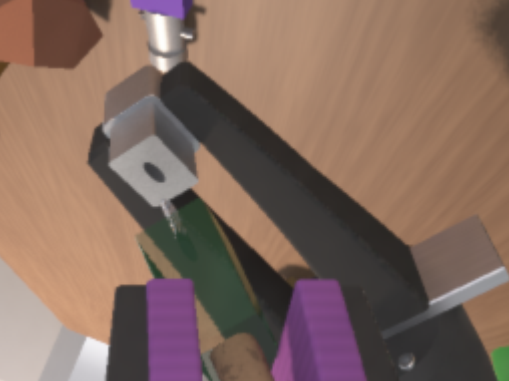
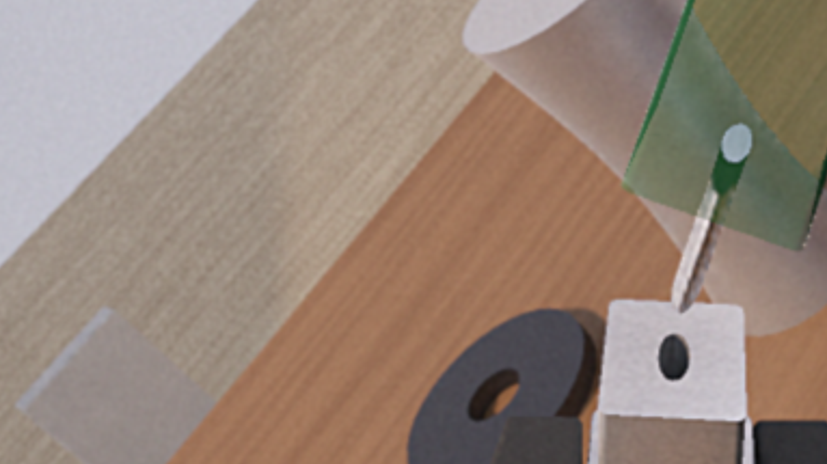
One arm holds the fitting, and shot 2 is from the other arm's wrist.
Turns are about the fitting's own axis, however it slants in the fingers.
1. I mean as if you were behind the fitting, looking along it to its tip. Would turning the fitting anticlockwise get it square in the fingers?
no
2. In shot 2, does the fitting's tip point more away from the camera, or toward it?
away
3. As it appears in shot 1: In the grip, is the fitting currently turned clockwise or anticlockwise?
anticlockwise
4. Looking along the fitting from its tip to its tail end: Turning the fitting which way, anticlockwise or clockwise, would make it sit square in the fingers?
anticlockwise
